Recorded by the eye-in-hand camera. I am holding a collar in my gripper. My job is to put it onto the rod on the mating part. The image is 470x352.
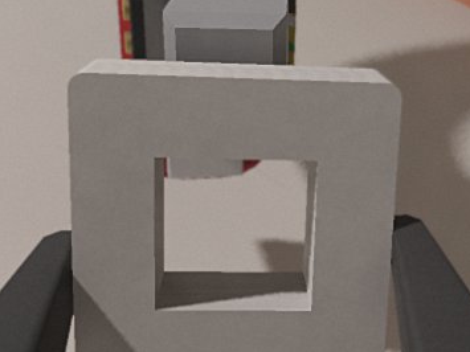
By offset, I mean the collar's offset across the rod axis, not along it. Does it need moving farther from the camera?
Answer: No.

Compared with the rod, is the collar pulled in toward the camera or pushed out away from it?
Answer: Pushed out

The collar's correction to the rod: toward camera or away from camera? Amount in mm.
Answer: Toward camera, 14 mm.

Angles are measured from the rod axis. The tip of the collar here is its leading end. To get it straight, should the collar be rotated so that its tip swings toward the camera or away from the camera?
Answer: Toward the camera

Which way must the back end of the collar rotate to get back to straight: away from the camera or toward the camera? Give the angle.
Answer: Away from the camera, 9°

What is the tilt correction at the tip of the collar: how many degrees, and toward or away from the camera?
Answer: 9° toward the camera

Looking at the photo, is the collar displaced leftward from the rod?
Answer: No

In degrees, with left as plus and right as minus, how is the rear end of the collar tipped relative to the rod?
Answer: -2°

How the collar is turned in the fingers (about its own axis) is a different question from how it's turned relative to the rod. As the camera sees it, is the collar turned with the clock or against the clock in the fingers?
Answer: with

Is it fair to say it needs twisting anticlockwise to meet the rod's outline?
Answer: Yes

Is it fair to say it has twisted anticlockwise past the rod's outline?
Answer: No
